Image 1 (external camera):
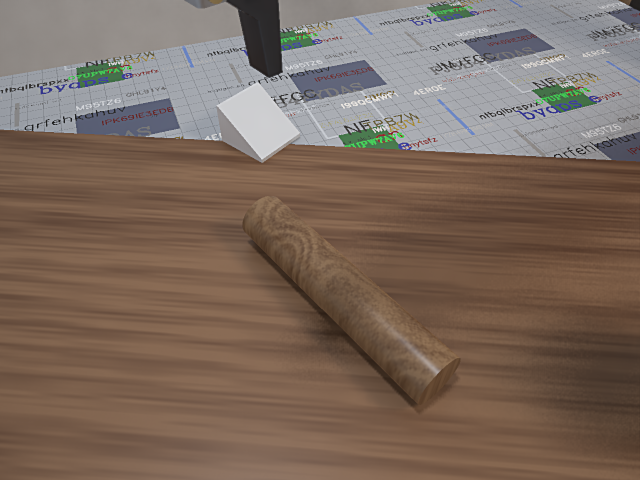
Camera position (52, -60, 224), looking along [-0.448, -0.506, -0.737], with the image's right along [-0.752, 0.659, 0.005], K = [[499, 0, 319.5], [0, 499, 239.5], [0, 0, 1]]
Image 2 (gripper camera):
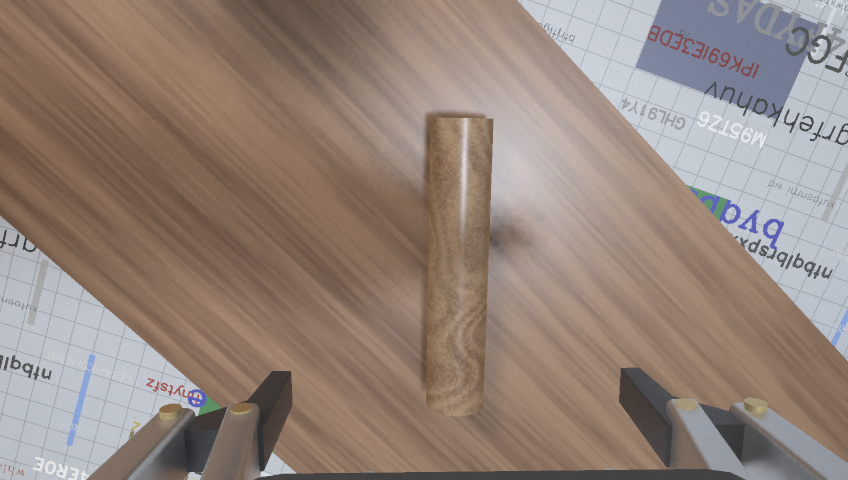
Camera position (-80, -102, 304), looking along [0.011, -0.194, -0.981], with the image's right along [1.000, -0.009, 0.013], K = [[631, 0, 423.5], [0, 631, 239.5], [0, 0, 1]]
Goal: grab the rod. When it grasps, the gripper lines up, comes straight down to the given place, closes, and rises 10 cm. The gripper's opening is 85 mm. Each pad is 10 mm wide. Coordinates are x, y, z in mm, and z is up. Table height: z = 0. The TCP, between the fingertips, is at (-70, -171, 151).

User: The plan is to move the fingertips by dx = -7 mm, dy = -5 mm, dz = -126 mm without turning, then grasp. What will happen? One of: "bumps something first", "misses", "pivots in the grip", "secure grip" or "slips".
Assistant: slips

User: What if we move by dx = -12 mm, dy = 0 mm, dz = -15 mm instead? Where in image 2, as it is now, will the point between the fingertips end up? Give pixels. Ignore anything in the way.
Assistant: (409, 365)

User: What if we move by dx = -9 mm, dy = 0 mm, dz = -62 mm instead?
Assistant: (419, 313)

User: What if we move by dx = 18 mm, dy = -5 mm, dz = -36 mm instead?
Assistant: (504, 352)
